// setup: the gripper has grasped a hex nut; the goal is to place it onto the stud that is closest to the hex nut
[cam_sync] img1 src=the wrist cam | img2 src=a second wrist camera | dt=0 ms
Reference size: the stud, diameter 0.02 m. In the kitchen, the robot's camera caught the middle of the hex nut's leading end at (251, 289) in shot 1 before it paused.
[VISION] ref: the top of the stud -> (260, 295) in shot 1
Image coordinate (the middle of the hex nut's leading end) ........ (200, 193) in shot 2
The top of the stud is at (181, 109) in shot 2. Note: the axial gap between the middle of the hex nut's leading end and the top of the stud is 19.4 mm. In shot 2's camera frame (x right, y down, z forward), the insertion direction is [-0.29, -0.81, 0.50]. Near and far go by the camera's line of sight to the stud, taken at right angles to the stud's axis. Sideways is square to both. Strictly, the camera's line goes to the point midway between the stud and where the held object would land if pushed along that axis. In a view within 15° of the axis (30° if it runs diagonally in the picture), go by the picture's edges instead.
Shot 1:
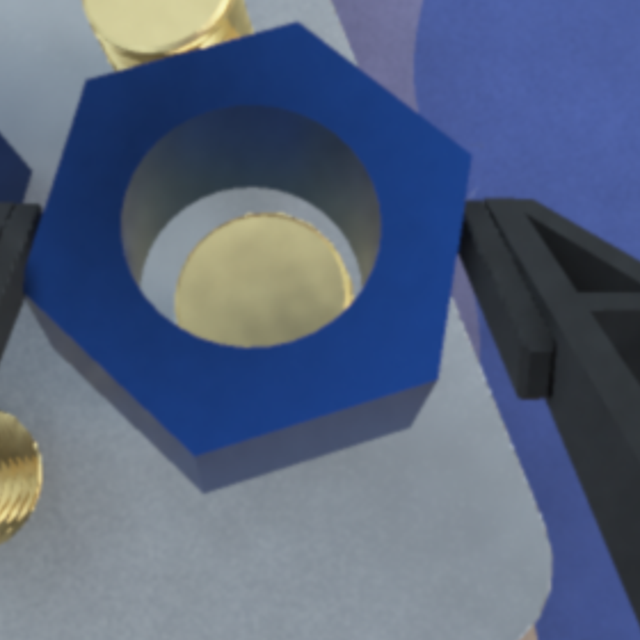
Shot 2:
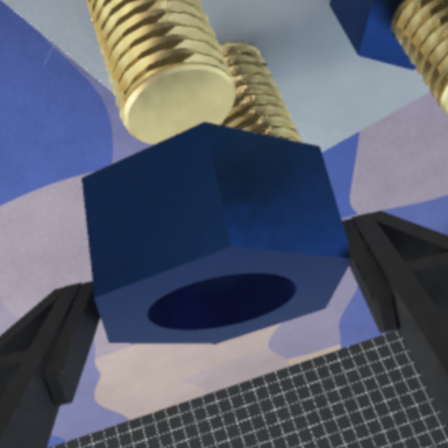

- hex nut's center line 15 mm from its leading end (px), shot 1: (250, 229)
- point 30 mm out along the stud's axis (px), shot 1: (216, 203)
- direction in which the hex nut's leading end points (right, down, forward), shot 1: [0.02, 0.44, 0.90]
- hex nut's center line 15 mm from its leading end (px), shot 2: (219, 290)
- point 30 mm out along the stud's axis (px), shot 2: (238, 265)
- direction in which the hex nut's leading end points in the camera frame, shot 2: [-0.17, -0.88, 0.45]
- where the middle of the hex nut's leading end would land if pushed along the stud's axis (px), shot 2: (166, 95)
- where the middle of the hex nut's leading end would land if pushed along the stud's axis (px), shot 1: (275, 337)
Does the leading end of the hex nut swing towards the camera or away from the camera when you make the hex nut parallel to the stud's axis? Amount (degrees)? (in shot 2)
away, 3°
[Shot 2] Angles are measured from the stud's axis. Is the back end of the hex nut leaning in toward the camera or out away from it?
away
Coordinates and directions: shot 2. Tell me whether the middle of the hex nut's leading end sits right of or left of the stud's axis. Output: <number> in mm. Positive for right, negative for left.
-1.6
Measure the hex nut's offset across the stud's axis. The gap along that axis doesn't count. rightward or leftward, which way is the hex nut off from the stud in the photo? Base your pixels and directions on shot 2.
leftward
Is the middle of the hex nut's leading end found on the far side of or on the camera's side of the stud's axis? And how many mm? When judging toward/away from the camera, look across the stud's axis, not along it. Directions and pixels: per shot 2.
camera's side, 4.6 mm
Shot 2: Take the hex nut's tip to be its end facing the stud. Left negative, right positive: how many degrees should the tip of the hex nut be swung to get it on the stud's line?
-7°
